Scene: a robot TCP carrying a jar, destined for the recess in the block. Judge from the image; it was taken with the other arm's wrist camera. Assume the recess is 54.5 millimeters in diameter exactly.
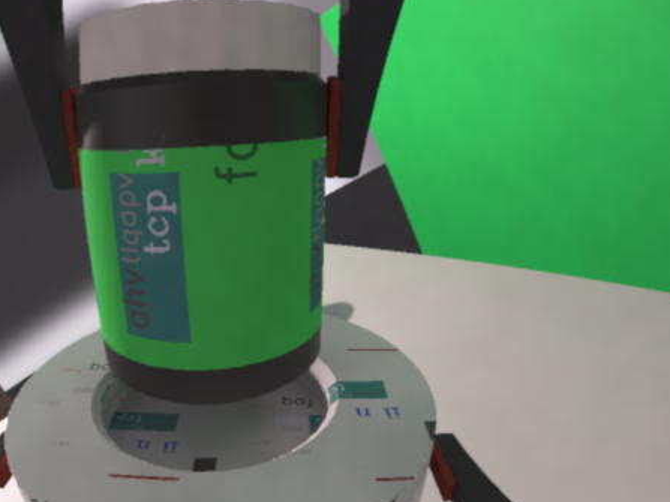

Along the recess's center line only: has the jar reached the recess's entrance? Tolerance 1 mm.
No
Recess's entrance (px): (213, 388)
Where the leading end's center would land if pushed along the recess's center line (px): (215, 373)
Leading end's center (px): (213, 348)
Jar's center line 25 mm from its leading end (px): (207, 248)
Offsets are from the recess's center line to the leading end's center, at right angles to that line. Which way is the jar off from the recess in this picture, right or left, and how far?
Right, 0.7 mm
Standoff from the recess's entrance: 6.9 mm
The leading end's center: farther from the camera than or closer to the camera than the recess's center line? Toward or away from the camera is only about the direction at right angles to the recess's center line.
Farther
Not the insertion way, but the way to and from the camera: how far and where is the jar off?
6.6 mm too far from the camera
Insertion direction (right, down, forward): [0.00, 0.90, 0.43]
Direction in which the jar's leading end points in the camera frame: [0.00, 0.90, 0.43]
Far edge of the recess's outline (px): (209, 336)
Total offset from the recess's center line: 6.6 mm
